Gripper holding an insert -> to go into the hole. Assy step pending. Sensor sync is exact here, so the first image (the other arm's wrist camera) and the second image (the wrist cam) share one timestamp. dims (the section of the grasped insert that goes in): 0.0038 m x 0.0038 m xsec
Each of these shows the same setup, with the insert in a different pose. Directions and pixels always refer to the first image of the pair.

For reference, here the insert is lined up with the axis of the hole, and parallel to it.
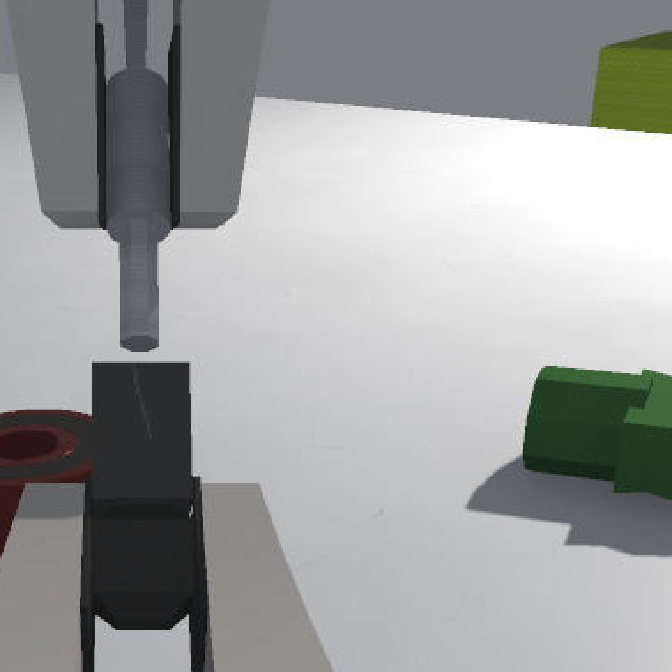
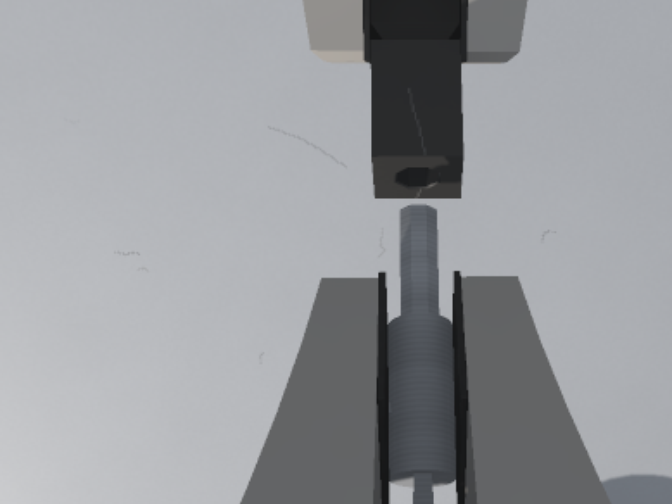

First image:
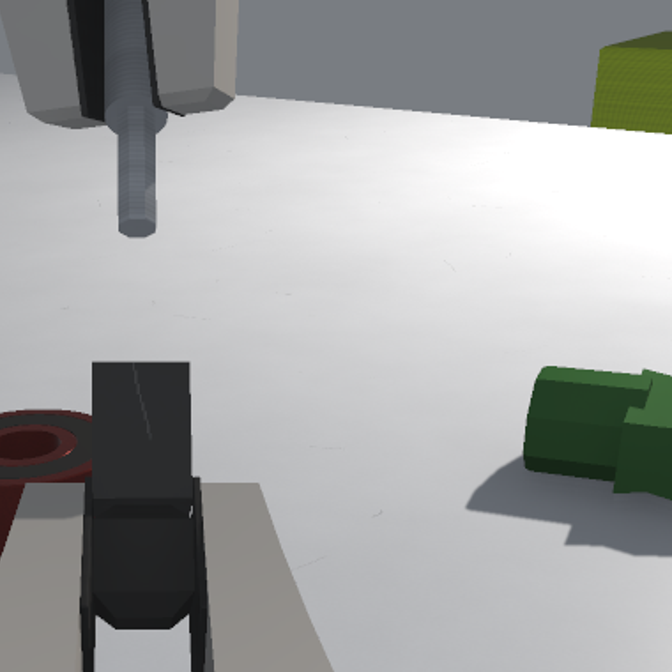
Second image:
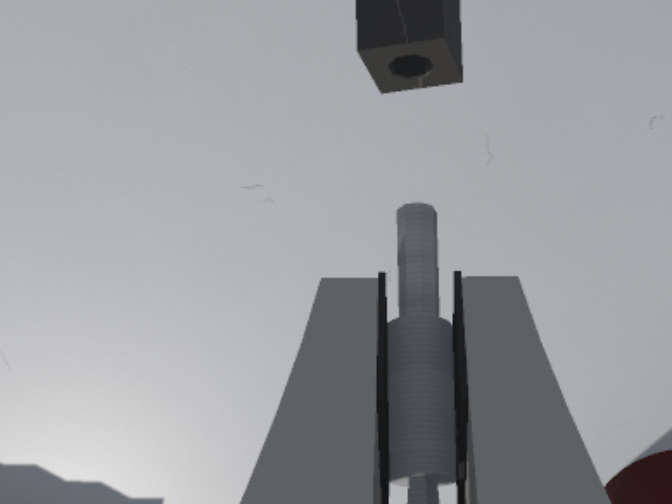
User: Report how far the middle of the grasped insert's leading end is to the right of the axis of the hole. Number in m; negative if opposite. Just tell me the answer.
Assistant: 0.000

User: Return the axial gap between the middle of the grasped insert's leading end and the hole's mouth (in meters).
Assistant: 0.016 m

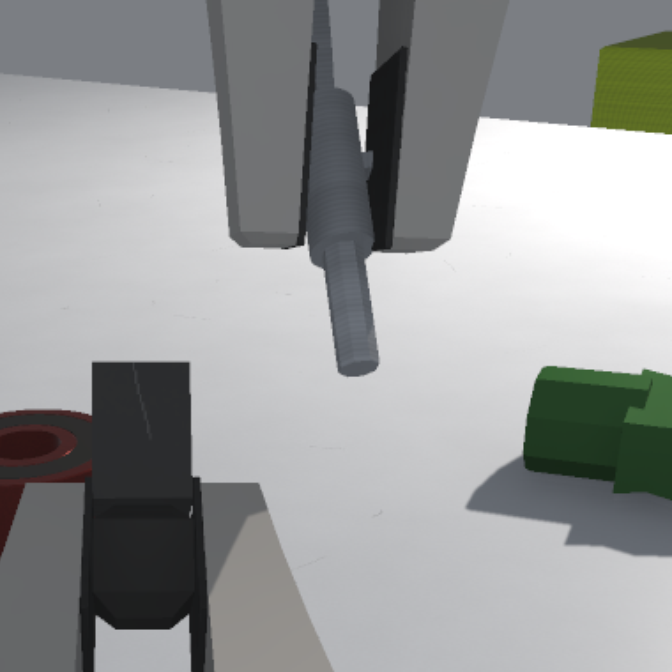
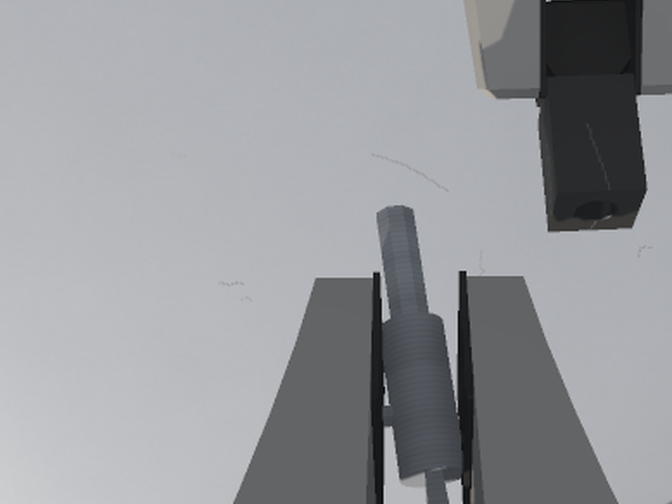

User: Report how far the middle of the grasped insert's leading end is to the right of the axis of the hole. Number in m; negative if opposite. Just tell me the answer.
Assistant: 0.021

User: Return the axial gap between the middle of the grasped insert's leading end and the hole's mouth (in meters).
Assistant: 0.000 m
